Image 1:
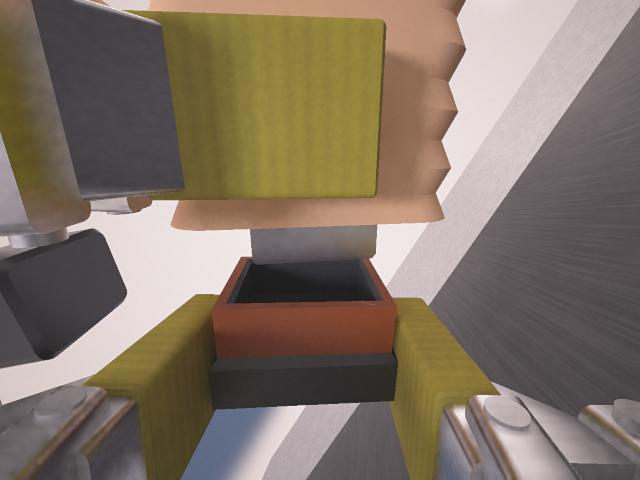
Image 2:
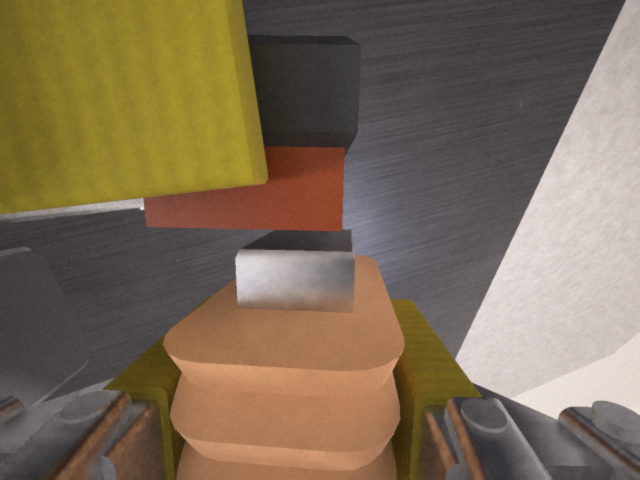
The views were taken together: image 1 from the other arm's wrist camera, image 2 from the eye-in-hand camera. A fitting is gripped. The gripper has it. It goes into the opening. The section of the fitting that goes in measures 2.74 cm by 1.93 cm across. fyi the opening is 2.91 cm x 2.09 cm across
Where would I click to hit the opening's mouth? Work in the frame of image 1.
(305, 276)

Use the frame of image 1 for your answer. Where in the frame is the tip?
(311, 248)

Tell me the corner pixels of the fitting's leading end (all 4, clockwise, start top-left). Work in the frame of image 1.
(261, 239), (353, 235), (372, 258), (256, 264)

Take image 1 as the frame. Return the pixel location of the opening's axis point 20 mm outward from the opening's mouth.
(305, 191)

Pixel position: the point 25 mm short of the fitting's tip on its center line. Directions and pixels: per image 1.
(310, 144)

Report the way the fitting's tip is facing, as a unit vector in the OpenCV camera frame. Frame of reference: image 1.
[0.00, 0.95, 0.30]

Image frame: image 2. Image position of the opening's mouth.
(270, 215)

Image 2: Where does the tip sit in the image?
(306, 237)

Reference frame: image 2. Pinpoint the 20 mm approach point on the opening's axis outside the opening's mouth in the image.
(271, 309)

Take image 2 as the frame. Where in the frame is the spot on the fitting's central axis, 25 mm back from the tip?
(307, 349)

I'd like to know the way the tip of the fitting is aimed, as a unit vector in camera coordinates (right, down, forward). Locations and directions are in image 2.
[0.01, -0.99, -0.17]

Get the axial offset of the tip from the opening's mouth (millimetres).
4.6

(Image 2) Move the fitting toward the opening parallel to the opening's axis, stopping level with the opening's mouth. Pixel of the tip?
(306, 214)

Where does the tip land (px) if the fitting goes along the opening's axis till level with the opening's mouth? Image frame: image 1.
(311, 264)

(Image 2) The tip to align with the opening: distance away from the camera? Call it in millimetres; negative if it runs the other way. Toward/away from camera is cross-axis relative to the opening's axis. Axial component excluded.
-0.5

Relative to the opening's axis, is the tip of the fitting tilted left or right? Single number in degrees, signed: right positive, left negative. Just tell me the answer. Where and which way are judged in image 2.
-0.5

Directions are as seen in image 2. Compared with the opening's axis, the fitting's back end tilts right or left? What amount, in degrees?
0.5° right

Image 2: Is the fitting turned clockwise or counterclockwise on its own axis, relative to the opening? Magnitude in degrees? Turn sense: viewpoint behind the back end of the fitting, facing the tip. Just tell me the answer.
3.7° counterclockwise

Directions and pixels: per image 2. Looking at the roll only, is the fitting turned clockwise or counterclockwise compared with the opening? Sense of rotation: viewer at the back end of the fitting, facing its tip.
Counterclockwise

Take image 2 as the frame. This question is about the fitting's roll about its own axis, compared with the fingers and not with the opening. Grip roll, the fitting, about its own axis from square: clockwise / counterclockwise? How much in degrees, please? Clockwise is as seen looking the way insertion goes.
3.7° counterclockwise

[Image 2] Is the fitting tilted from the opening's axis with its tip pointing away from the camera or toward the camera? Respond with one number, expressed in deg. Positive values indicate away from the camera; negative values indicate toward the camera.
+1.3
